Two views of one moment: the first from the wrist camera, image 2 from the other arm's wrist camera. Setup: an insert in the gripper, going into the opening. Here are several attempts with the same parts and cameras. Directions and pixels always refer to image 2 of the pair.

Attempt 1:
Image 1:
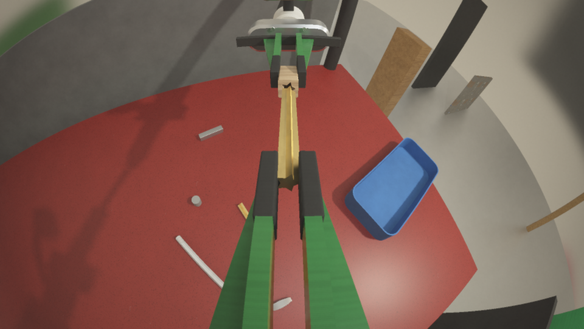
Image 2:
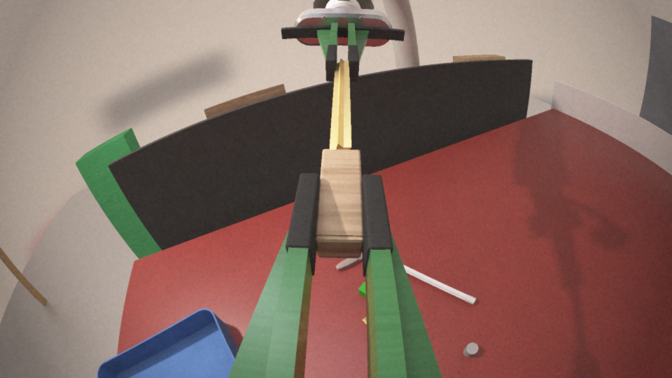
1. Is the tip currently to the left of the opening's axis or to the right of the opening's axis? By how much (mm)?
0 mm

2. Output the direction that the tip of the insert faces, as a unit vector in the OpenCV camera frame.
[-0.03, 0.80, -0.60]

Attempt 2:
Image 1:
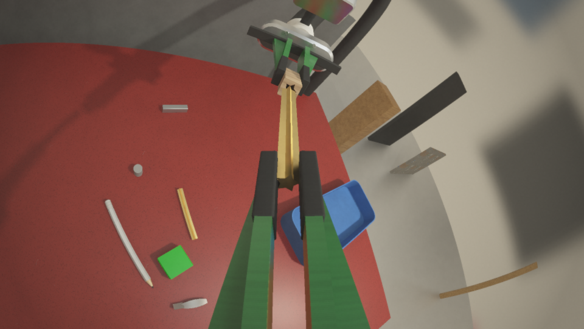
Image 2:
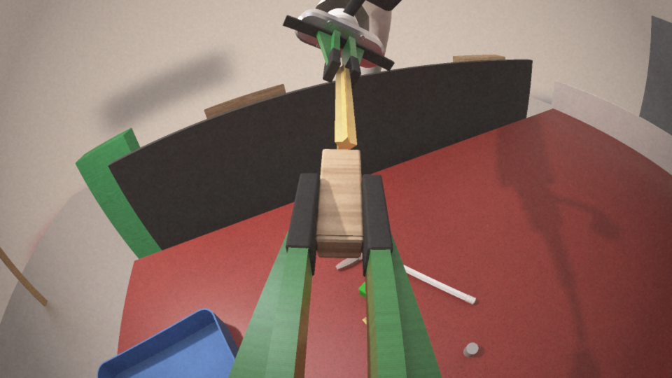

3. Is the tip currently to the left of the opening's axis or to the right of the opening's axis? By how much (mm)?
right, 2 mm

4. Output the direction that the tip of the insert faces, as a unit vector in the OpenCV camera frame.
[-0.01, 0.75, -0.66]

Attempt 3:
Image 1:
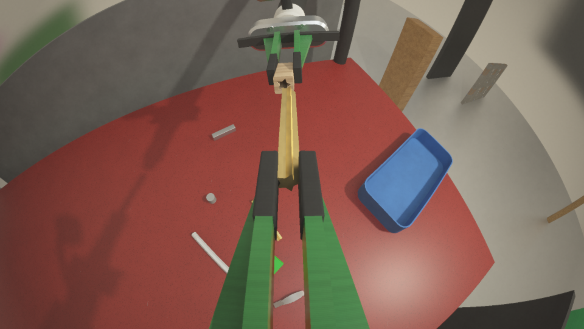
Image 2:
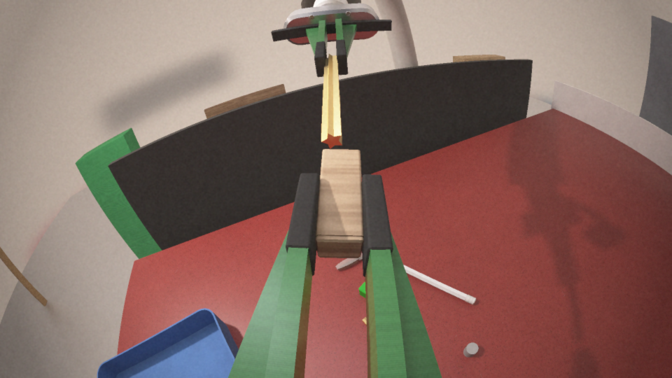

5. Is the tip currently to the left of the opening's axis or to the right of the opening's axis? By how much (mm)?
left, 4 mm

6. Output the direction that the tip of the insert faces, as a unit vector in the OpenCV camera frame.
[0.02, 0.80, -0.59]
